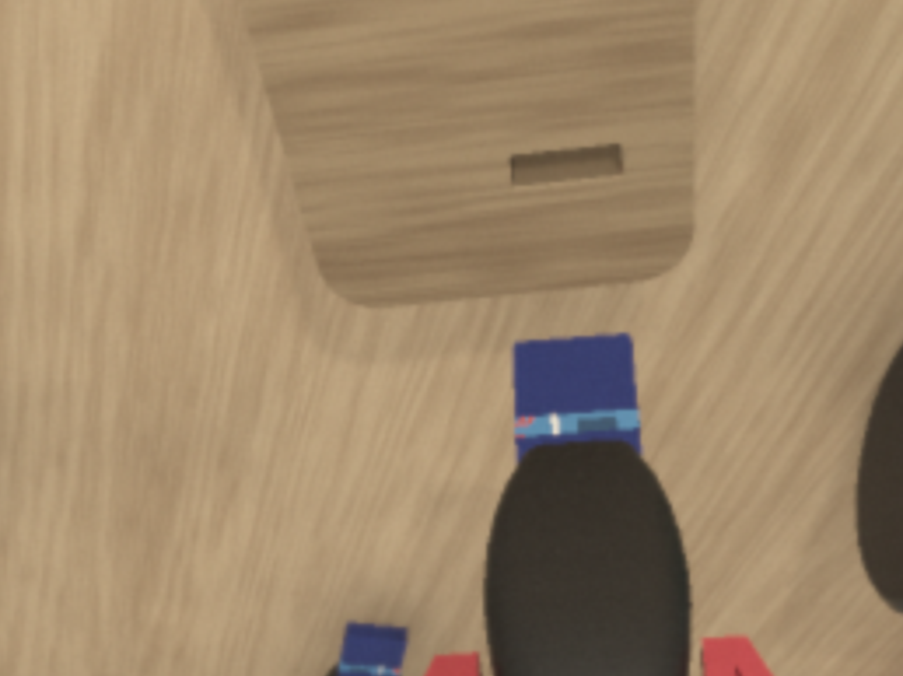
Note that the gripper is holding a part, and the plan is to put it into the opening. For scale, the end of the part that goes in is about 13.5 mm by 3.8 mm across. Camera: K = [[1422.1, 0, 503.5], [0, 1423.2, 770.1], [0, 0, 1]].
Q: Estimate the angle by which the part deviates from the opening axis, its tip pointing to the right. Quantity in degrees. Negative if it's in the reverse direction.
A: 0
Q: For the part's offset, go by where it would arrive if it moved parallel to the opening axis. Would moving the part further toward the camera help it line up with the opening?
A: No
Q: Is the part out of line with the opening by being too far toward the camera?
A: Yes
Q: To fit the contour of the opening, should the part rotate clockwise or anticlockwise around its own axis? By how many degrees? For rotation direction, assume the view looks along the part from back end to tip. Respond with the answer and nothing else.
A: Anticlockwise, 2°
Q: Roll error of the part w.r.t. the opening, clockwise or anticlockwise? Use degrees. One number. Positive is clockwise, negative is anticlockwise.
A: 2
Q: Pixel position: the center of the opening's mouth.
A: (566, 166)
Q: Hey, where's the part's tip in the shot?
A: (572, 348)
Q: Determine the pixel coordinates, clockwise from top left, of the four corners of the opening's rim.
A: (508, 157), (621, 144), (623, 176), (512, 188)
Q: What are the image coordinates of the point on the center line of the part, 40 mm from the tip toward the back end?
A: (589, 643)
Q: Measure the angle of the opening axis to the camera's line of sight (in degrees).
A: 39°
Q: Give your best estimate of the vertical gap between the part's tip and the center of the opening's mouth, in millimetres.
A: 39 mm
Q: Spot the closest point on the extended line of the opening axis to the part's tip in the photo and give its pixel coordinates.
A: (579, 390)
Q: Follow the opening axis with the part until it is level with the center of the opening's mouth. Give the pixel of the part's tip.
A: (559, 121)
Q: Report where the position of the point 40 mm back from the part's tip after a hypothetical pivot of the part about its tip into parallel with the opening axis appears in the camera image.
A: (589, 643)
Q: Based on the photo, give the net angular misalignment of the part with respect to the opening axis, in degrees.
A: 0°
